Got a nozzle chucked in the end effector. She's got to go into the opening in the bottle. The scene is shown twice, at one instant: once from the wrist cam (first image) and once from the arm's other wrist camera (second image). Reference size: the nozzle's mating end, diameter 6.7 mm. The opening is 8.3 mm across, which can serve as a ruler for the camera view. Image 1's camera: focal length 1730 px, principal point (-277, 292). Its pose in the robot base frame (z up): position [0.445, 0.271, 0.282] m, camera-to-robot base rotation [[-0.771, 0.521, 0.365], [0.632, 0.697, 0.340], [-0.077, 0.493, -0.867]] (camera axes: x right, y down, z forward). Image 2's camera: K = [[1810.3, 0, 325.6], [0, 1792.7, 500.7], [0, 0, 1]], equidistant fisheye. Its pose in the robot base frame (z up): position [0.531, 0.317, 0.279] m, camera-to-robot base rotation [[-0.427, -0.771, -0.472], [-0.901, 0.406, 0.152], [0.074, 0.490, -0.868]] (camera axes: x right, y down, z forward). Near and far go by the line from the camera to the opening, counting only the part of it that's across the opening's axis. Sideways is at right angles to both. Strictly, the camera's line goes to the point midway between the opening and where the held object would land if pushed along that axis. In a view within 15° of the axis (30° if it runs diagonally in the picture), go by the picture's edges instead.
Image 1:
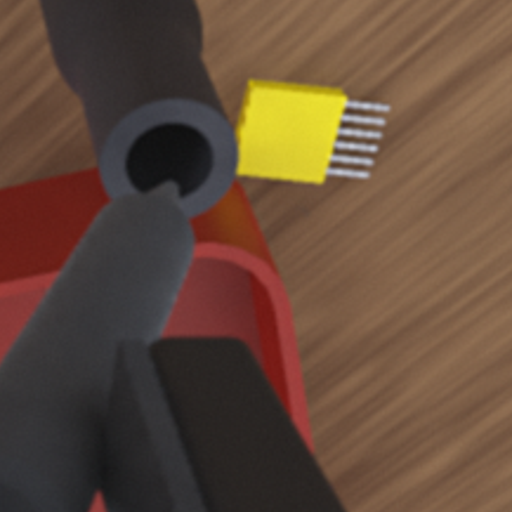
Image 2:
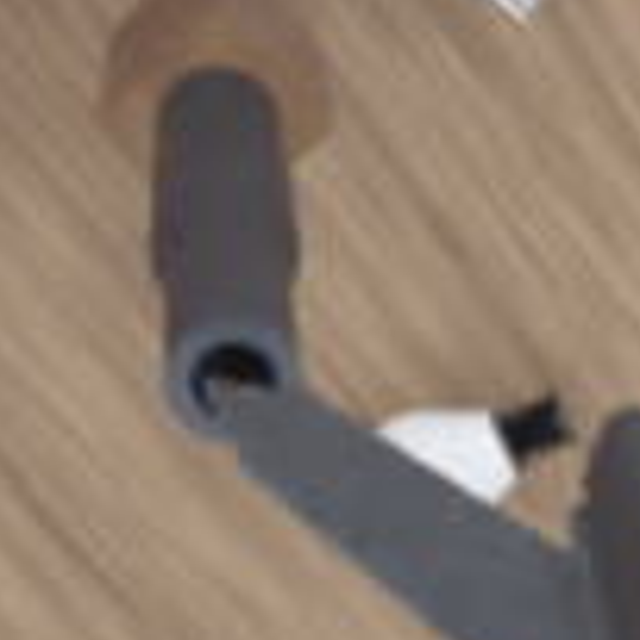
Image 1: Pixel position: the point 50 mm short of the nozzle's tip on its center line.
(87, 346)
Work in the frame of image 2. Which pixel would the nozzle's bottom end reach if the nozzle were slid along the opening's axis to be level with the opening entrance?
(211, 379)
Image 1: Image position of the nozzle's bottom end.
(170, 187)
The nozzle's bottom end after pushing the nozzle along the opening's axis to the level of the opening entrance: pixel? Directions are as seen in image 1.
(168, 181)
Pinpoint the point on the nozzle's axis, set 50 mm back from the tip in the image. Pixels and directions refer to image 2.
(424, 538)
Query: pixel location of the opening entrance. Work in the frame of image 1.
(169, 162)
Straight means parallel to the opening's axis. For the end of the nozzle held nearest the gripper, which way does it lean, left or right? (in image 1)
left
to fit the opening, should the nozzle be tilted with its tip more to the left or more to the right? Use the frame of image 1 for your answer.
left
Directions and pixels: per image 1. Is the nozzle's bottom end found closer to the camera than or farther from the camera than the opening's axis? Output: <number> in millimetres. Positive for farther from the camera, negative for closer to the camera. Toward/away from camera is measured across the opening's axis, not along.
1.9
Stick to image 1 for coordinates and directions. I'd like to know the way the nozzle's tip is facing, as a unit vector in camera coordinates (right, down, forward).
[0.35, -0.27, 0.90]
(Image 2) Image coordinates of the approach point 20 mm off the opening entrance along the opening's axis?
(241, 486)
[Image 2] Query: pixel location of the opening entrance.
(234, 381)
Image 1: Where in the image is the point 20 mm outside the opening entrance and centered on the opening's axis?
(203, 262)
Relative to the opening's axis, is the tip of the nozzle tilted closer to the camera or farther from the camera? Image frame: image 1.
Farther
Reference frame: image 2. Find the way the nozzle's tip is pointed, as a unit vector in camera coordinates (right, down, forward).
[-0.34, -0.26, 0.91]
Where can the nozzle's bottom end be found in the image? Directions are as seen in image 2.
(212, 385)
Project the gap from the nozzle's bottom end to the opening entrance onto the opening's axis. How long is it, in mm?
1.4 mm
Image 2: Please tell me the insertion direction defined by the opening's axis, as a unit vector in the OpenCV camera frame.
[-0.07, -0.49, 0.87]
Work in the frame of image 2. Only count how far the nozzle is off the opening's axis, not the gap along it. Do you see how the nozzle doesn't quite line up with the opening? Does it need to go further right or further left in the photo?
It needs to go further right.
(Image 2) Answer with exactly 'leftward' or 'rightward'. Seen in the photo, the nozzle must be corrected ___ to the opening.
rightward
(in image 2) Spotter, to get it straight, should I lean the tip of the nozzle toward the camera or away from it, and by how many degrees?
Toward the camera, 13°
